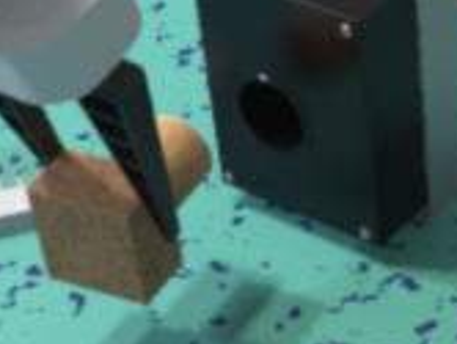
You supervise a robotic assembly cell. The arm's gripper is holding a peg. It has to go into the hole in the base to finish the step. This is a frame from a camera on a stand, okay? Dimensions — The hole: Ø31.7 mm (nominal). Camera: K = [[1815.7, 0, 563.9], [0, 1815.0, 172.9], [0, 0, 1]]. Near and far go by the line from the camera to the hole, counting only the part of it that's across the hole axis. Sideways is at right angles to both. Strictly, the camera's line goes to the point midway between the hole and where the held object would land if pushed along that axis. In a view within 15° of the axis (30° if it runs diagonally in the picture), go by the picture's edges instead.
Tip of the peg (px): [177, 148]
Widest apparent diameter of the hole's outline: 84 px
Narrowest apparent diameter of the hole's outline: 50 px
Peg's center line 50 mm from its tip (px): [102, 231]
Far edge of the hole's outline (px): [251, 131]
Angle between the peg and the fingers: 75 degrees
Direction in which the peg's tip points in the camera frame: [0.37, -0.59, 0.72]
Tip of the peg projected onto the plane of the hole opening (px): [239, 102]
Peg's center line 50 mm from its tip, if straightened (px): [81, 220]
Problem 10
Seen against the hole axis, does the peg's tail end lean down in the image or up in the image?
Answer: Down
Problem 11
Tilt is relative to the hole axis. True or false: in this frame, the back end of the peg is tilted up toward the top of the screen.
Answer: False
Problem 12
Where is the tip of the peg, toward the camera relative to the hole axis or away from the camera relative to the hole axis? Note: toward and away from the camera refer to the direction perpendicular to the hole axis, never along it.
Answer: Away
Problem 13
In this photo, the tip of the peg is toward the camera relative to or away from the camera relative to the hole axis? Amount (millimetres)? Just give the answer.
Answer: Away, 10 mm
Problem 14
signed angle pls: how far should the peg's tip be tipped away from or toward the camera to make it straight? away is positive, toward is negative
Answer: -6°
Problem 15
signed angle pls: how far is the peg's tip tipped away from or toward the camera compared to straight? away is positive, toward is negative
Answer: +6°
